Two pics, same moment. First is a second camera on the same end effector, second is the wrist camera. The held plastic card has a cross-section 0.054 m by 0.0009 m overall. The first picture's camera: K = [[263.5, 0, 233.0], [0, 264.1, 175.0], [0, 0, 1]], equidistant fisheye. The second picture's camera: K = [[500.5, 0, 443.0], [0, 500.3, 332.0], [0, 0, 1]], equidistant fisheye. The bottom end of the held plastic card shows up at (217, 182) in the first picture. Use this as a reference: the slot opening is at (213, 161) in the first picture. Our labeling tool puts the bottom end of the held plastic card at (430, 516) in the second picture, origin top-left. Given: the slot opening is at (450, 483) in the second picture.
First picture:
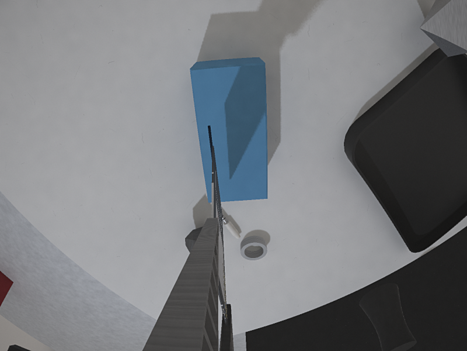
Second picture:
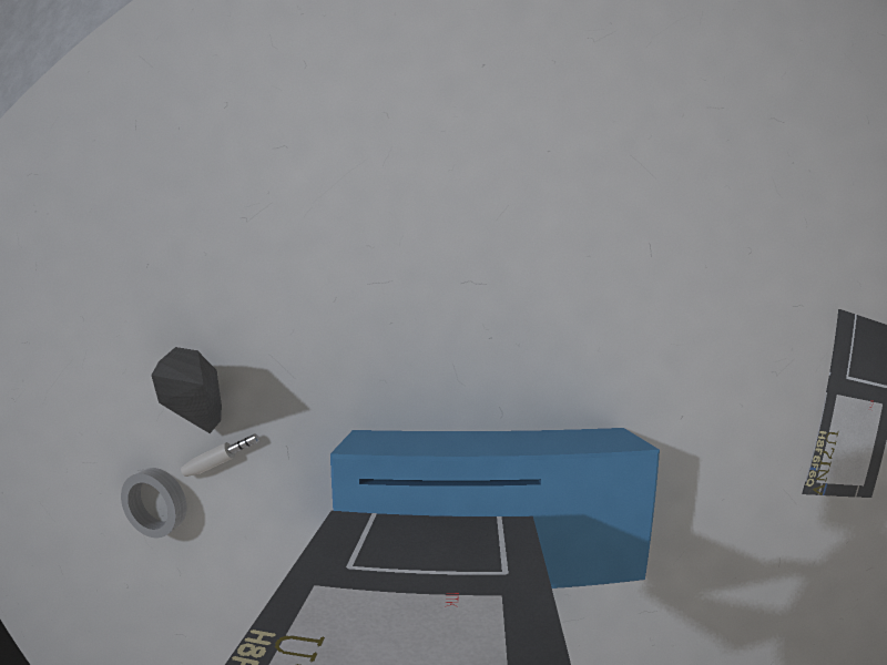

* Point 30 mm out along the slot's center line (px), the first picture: (210, 185)
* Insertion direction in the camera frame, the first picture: [-0.01, -0.52, 0.85]
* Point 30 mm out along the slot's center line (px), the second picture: (449, 521)
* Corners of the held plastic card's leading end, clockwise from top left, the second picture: (336, 510), (527, 515), (527, 518), (336, 513)
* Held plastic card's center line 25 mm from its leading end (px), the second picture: (420, 562)
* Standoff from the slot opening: 19 mm
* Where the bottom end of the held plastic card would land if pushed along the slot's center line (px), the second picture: (433, 493)
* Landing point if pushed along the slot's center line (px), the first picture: (218, 167)
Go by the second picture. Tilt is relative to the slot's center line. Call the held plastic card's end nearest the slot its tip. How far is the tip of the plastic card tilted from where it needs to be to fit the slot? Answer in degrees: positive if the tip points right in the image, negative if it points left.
+2°
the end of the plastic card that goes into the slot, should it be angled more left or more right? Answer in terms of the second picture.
left
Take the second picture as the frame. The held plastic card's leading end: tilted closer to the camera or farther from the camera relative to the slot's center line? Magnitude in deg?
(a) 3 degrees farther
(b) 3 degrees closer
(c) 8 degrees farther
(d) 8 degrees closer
b
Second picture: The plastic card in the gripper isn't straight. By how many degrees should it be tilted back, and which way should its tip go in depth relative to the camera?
3°, tip away from the camera
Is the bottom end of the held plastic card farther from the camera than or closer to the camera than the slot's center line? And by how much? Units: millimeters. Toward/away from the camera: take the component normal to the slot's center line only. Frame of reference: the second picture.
4 mm farther
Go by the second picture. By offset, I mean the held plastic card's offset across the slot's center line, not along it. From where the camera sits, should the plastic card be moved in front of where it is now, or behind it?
in front
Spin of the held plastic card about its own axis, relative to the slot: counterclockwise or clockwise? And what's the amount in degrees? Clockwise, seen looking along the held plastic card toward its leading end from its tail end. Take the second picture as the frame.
0 degrees
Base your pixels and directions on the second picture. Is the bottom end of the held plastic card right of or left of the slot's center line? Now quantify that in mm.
5 mm left
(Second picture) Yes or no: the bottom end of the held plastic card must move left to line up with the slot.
No
